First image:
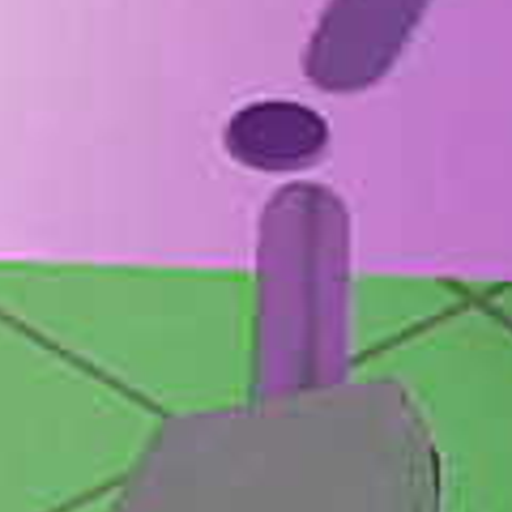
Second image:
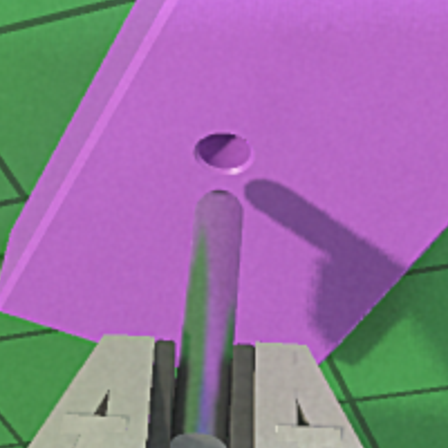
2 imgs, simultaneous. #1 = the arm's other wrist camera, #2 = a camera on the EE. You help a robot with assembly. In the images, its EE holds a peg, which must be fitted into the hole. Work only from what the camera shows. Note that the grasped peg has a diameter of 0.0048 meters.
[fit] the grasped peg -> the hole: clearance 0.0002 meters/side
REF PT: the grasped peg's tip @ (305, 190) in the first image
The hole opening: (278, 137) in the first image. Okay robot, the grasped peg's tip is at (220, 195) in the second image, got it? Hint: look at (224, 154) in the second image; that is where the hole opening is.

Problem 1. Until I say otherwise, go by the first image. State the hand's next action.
Move the peg 2 mm to the left and 1 mm further from the camera. Then guide it straight in.
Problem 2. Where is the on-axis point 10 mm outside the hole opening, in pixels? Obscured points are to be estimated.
(270, 289)
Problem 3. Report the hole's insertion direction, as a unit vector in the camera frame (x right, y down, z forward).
[0.04, -0.70, 0.72]
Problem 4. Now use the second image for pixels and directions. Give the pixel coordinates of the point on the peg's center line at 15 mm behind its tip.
(209, 321)
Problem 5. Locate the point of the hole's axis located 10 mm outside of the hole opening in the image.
(217, 231)
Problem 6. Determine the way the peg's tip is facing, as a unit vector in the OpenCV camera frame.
[0.09, -0.67, 0.74]
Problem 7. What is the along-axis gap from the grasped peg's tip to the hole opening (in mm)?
4
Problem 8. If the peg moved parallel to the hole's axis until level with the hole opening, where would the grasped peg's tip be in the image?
(223, 165)
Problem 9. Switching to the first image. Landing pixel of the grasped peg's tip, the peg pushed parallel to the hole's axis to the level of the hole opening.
(308, 131)
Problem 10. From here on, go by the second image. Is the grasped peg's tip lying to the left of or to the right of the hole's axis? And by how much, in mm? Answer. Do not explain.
0 mm
